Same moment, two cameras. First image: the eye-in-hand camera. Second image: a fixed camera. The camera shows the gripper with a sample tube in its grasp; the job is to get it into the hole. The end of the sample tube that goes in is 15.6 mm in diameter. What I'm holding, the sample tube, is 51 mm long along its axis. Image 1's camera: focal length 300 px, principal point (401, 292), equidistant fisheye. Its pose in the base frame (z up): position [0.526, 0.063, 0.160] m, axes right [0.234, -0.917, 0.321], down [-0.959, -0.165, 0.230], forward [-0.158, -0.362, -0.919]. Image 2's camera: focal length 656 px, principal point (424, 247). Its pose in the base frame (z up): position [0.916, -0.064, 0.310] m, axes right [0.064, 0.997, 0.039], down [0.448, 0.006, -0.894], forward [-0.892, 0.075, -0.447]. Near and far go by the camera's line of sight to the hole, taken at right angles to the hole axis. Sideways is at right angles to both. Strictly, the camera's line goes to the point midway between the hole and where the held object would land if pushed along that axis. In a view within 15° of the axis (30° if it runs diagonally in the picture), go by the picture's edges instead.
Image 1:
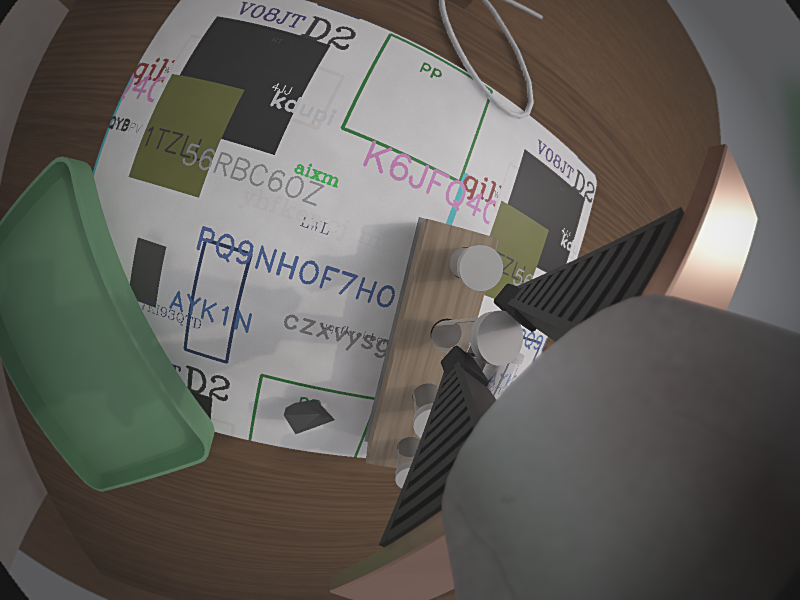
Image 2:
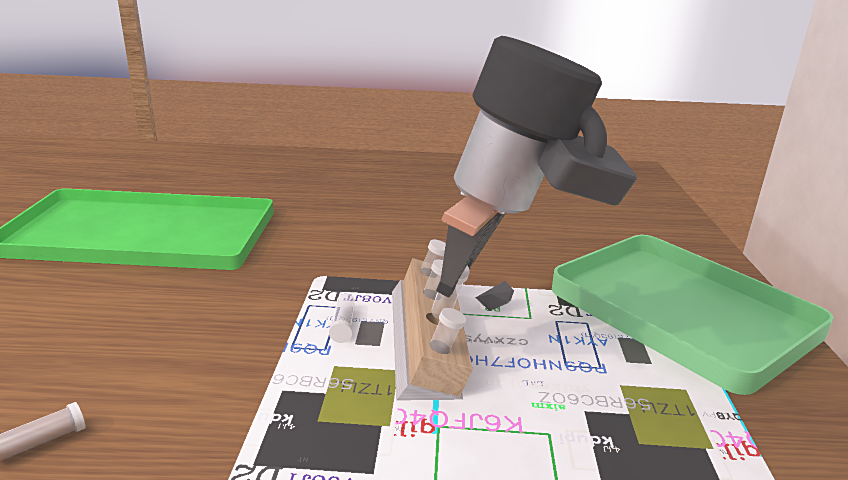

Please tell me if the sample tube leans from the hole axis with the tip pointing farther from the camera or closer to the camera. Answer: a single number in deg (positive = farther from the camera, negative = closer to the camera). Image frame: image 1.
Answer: +9
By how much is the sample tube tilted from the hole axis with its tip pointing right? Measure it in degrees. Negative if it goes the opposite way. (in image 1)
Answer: -19
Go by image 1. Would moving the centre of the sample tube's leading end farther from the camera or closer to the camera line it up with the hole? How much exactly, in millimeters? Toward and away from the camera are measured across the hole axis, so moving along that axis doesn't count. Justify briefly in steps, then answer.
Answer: Image 1: tip at (445, 336), hole at (446, 333)
Image 2: tip at (440, 312), hole at (435, 319)
Let g be the gap along the axis, d the offset away from image 1's camera, and s the offset to the right in image 1
s ≈ -0.8 mm
In image 1 it looks 1.0 mm out along the axis: 0.35 g + 0.94 d + 0.01 s = 1.0
In image 2 it looks 6.0 mm out along the axis: 0.87 g + 0.24 d - 0.42 s = 6.0
Solving: g = 6.9 mm, d = -1.5 mm
Answer: 1.5 mm farther
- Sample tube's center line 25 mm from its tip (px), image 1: (468, 337)
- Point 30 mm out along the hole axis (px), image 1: (458, 355)
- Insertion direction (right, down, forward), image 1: [-0.03, -0.17, 0.99]
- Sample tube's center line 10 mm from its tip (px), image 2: (443, 304)
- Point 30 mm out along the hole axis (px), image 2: (449, 287)
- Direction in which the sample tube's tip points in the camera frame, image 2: [-0.21, 0.69, 0.69]
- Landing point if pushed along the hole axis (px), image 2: (437, 319)
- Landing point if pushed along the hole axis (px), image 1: (443, 332)
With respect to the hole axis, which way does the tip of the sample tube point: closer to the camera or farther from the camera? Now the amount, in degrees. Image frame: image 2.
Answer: 20° farther
